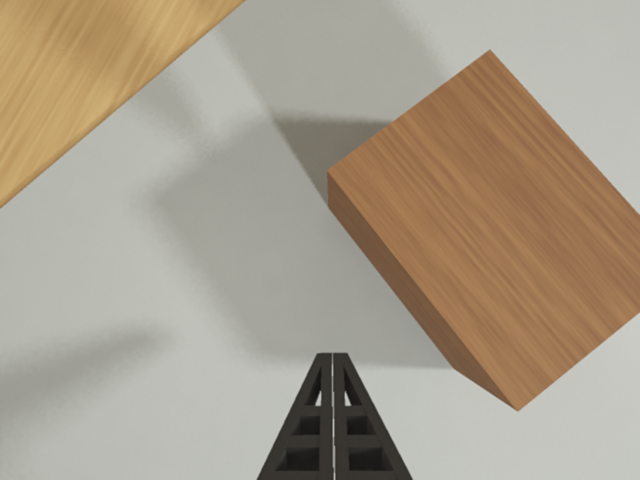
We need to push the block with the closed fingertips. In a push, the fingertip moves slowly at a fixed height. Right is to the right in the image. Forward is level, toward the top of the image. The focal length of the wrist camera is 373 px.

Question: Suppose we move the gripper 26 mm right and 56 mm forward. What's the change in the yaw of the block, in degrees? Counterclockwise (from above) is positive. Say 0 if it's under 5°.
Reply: -30

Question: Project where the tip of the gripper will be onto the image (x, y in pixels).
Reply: (418, 169)

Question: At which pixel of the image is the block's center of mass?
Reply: (469, 232)

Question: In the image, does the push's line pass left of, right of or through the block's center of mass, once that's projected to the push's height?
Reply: Left of it

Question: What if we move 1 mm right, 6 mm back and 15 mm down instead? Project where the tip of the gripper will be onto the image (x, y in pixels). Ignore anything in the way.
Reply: (334, 372)

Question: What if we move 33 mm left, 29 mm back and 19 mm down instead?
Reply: (229, 442)

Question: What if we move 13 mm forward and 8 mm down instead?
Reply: (332, 312)
